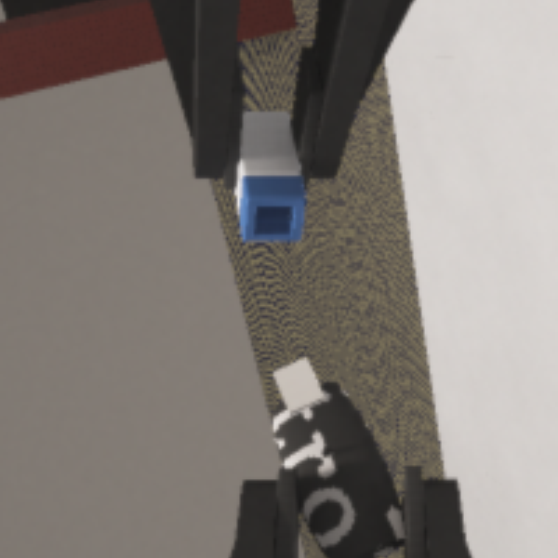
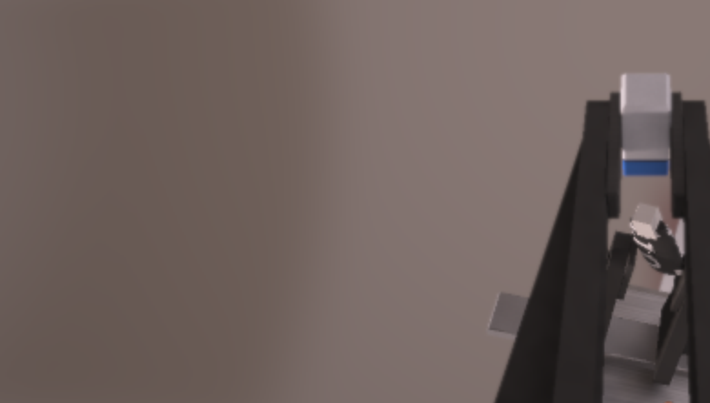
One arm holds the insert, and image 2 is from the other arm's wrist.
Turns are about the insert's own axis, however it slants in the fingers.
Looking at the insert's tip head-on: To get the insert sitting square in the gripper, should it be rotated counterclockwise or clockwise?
counterclockwise
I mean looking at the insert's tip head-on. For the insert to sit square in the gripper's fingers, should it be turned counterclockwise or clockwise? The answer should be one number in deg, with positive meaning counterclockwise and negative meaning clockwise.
12.5
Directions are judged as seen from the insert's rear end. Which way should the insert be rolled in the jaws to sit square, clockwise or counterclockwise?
clockwise
